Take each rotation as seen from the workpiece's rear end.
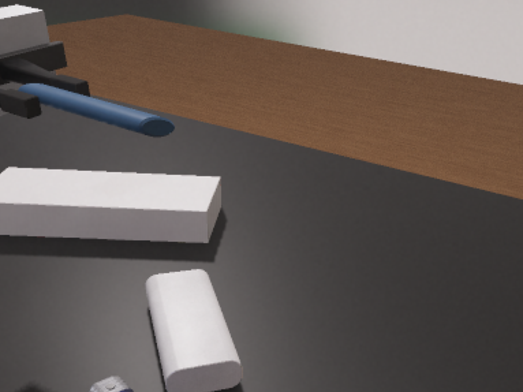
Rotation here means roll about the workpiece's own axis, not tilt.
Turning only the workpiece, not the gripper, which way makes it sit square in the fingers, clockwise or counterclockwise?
Clockwise
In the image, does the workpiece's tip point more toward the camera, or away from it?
Toward
